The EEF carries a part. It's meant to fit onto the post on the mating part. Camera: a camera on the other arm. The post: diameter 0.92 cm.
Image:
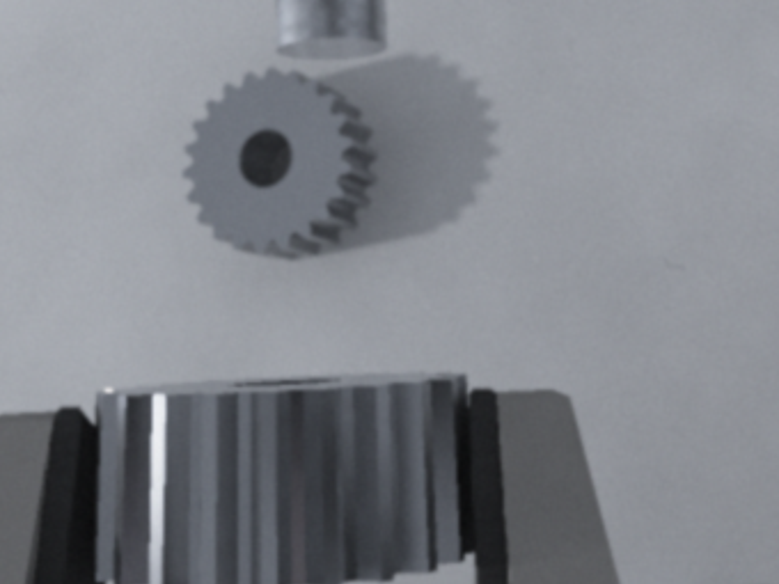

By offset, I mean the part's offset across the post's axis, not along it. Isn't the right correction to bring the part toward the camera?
Yes

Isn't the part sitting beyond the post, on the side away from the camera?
Yes
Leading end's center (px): (284, 382)
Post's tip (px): (332, 49)
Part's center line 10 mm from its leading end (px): (285, 509)
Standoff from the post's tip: 26.0 mm
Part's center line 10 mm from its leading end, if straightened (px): (285, 509)
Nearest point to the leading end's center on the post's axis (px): (338, 388)
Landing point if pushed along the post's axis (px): (282, 84)
